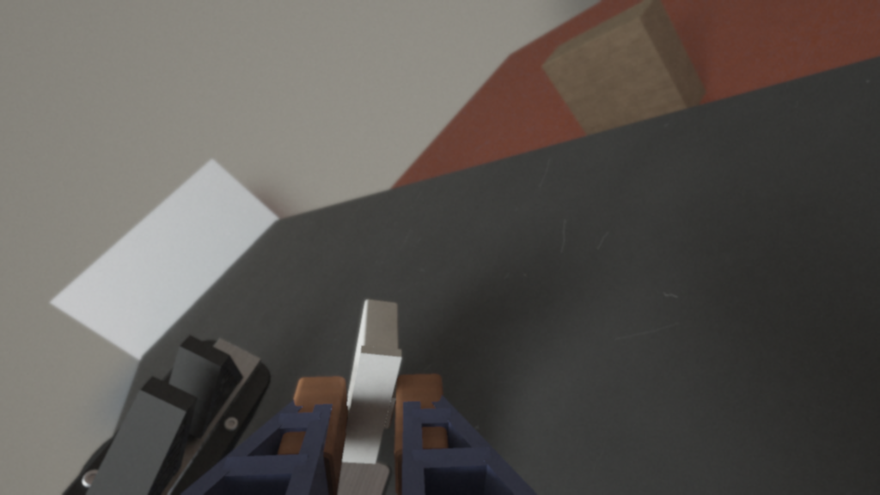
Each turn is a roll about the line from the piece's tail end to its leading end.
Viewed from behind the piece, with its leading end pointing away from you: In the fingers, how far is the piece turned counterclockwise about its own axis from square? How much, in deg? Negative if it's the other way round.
-11
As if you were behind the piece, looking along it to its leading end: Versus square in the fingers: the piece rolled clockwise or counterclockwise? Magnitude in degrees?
11° clockwise
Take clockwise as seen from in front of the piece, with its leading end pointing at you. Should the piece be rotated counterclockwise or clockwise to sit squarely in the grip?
clockwise
